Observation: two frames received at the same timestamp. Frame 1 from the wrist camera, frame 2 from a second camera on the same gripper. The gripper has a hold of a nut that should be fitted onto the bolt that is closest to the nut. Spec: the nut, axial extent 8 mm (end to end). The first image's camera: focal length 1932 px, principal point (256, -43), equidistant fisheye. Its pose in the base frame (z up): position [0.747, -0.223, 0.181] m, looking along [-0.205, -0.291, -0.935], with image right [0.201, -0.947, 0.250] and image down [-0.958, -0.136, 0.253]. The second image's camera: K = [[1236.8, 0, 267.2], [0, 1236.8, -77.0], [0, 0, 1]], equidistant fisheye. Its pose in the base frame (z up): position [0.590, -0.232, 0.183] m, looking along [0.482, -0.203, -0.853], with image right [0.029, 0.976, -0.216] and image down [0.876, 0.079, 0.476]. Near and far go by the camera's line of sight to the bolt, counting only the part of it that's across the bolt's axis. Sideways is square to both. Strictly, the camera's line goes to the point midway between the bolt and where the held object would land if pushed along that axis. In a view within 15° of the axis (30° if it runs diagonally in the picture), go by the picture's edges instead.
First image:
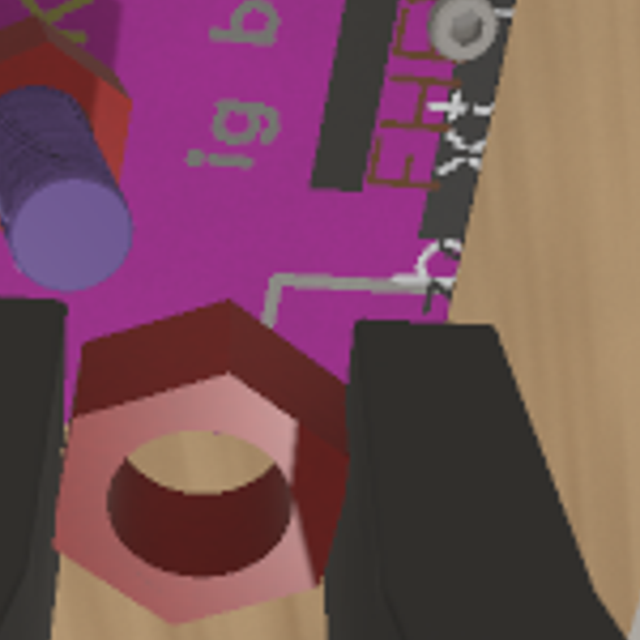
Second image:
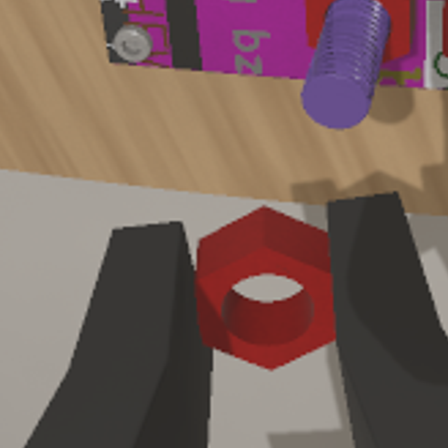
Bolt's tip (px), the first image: (72, 235)
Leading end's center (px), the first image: (201, 423)
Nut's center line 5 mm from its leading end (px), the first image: (200, 470)
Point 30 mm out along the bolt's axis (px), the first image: (152, 421)
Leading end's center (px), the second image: (267, 267)
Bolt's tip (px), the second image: (334, 103)
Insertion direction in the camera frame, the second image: [0.22, -0.48, 0.85]
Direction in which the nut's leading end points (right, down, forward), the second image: [0.00, -0.36, 0.93]
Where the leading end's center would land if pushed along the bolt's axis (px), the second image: (317, 108)
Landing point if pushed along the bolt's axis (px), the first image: (106, 224)
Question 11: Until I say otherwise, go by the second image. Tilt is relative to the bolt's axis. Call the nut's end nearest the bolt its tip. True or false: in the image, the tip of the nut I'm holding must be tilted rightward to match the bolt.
True
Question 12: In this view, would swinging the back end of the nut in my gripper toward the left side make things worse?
No
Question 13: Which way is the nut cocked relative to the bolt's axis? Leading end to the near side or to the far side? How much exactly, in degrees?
Far side, 11 degrees
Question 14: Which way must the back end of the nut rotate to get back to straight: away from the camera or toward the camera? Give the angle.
Away from the camera, 11°
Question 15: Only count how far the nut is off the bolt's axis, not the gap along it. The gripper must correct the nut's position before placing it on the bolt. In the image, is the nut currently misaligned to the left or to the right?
To the left
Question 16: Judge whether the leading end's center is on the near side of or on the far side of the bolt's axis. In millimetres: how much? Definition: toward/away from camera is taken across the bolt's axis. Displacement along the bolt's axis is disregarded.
Far side, 1.7 mm
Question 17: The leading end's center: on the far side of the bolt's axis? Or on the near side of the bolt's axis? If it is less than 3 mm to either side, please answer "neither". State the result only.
neither
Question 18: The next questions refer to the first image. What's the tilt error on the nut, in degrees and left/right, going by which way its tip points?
15° right
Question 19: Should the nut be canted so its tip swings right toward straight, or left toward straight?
Left
